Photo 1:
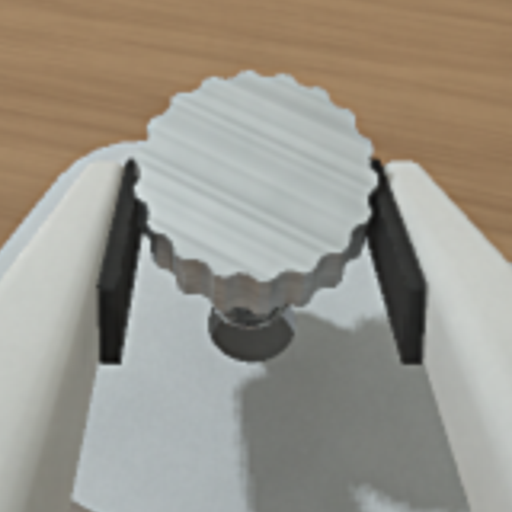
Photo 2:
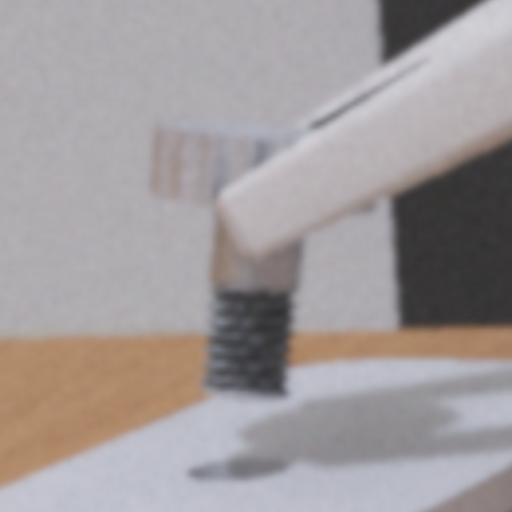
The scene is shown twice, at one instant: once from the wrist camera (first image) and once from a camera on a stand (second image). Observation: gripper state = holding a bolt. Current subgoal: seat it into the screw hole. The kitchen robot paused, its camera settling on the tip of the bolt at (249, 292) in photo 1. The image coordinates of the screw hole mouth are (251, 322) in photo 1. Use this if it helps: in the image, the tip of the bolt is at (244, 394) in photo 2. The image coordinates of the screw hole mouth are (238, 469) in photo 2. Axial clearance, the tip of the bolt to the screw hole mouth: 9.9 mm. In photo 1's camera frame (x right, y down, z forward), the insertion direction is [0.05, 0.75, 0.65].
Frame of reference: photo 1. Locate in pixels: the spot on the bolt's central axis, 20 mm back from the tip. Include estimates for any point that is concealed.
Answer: (252, 225)
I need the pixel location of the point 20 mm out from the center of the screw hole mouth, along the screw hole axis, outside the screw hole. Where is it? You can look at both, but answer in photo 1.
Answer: (247, 241)
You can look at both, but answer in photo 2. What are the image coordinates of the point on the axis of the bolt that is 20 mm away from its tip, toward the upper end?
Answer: (258, 240)
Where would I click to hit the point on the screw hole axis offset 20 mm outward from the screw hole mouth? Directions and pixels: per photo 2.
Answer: (226, 318)
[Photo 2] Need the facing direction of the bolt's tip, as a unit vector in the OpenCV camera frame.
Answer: [-0.07, 0.97, 0.22]
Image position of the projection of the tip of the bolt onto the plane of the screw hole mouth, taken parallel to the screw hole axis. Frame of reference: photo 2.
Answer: (249, 468)
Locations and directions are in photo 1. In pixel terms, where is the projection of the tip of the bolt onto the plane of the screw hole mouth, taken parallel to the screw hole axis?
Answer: (252, 331)
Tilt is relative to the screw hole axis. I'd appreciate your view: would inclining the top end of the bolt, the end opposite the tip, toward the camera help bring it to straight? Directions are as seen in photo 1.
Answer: No
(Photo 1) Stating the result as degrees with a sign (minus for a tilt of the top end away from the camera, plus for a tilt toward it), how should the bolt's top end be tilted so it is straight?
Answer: -9°
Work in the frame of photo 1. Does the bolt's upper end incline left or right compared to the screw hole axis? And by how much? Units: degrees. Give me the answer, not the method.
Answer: Right, 3°
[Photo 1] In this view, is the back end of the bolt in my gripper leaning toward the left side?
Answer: No
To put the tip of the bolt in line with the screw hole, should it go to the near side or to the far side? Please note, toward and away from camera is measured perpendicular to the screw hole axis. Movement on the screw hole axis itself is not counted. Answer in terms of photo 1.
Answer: Far side
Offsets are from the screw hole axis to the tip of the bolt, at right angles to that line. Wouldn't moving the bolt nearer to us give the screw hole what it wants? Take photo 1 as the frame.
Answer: No
